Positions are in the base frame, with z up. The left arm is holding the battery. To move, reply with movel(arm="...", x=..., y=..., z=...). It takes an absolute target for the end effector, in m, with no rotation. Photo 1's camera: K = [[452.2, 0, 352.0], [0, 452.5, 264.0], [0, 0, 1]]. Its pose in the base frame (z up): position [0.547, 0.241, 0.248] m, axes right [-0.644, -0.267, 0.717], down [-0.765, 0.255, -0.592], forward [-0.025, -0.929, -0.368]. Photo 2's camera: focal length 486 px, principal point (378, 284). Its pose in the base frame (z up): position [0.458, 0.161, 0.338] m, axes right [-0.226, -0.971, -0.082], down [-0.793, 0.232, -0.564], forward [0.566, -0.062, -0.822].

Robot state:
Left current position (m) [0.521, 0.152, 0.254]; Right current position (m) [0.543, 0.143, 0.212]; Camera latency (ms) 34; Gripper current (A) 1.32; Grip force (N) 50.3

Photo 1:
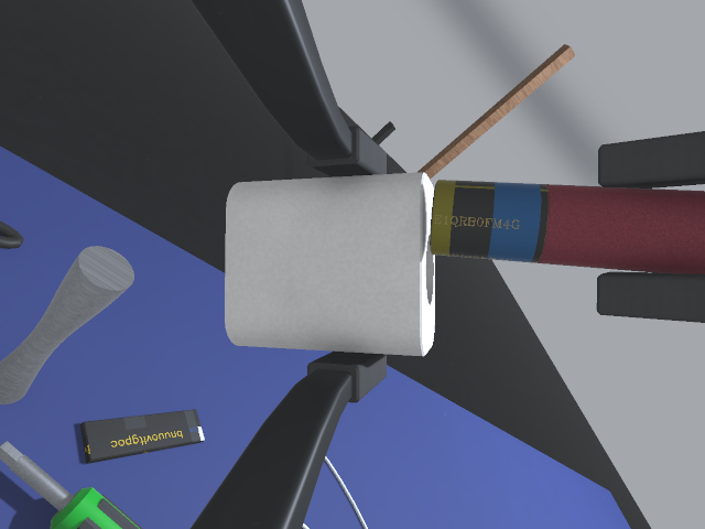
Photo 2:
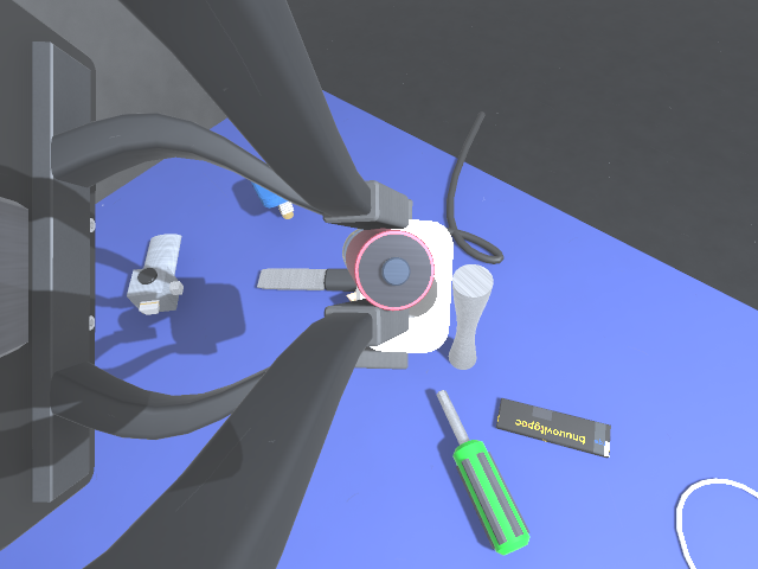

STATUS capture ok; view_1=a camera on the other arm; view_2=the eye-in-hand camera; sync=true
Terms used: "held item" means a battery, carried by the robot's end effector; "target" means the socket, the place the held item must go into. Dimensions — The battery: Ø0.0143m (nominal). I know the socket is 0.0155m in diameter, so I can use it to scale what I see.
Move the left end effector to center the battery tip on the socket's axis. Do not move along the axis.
movel(arm="left", x=0.511, y=0.143, z=0.246)
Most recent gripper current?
1.32 A
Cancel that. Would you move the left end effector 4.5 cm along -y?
movel(arm="left", x=0.521, y=0.107, z=0.254)
